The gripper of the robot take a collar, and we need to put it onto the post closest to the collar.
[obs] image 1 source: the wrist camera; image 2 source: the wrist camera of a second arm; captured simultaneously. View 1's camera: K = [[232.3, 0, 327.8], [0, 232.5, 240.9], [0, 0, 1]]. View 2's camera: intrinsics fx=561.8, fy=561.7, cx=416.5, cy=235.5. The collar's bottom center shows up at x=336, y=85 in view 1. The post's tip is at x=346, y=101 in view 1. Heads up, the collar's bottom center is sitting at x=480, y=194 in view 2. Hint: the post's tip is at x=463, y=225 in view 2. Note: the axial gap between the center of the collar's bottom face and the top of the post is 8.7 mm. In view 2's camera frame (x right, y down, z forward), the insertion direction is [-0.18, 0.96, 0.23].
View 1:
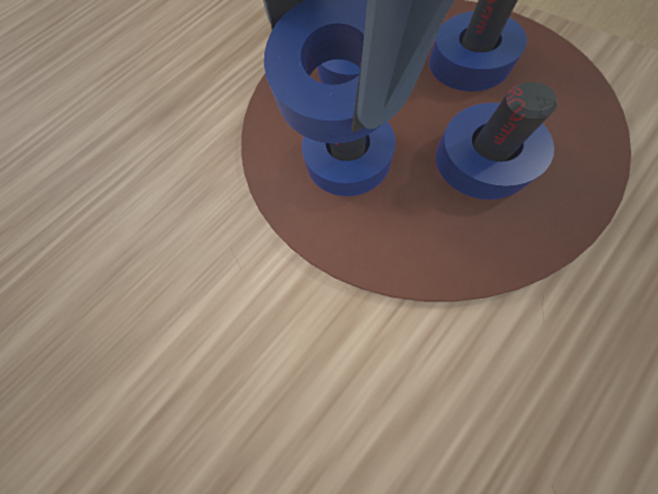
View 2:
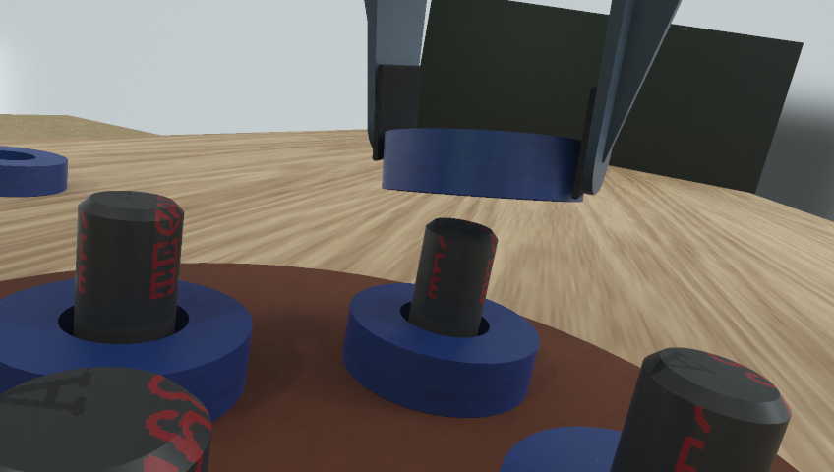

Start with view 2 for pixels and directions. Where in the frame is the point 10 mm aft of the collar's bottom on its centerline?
x=483, y=158
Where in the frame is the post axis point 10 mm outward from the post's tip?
x=470, y=189
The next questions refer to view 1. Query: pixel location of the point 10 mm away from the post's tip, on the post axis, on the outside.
x=345, y=80
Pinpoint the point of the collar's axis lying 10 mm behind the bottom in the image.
x=335, y=65
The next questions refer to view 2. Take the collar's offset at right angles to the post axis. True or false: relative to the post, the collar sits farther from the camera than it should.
True
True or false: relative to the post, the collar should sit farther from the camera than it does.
False
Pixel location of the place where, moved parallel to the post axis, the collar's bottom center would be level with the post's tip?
x=473, y=225
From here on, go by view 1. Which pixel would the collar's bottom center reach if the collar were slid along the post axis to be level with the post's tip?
x=337, y=103
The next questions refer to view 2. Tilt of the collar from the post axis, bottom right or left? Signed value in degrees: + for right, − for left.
+7
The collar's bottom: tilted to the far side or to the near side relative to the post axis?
Near side
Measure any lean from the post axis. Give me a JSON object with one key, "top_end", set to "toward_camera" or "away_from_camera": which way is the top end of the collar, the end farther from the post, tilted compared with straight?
{"top_end": "away_from_camera"}
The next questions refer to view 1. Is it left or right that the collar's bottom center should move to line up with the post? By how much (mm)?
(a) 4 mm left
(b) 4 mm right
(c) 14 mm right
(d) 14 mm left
b
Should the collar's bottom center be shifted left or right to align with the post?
Right
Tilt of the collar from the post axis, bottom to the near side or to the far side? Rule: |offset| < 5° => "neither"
Far side
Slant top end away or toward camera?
away
